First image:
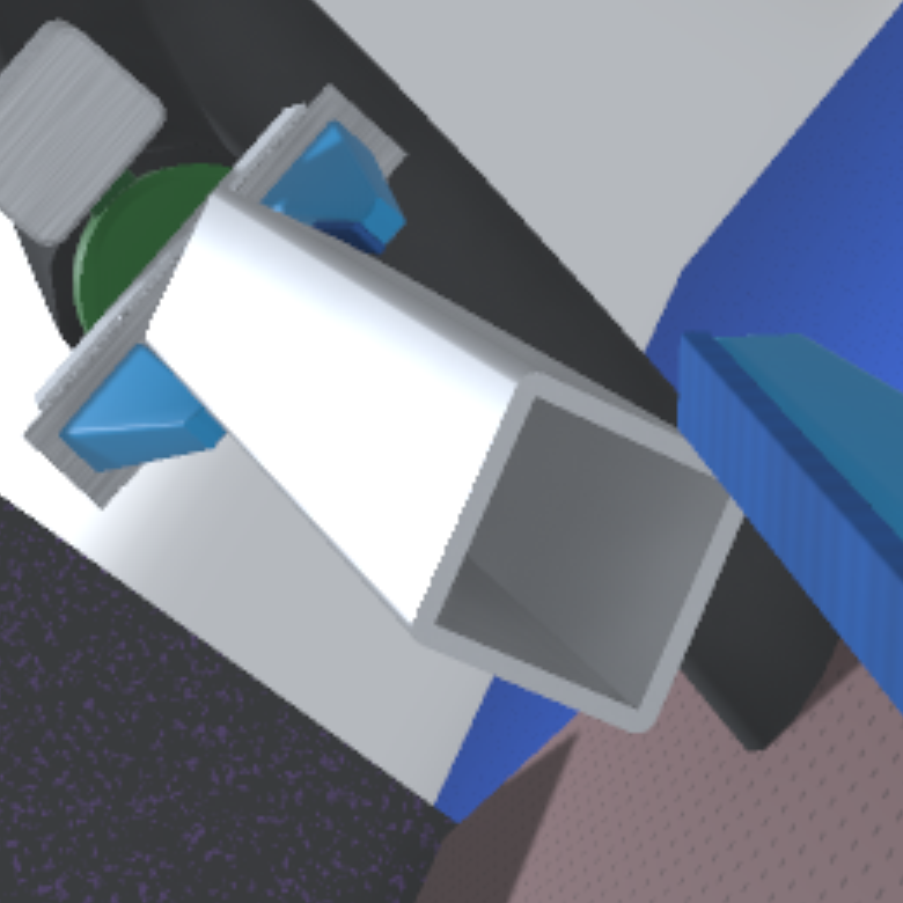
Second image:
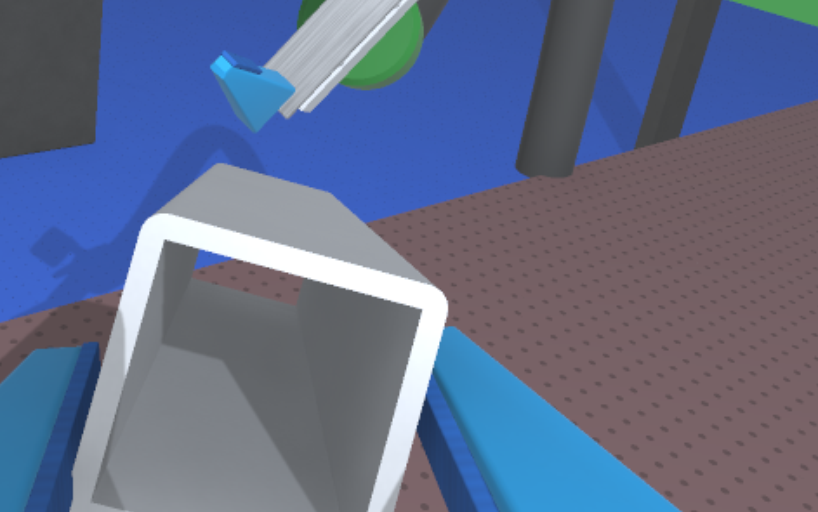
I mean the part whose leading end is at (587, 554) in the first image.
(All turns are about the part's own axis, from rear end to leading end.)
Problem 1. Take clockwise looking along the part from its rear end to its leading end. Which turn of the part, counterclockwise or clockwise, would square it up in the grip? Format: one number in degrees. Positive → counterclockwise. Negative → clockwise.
18
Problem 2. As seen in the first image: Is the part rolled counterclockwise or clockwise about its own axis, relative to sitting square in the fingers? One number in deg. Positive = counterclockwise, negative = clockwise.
18
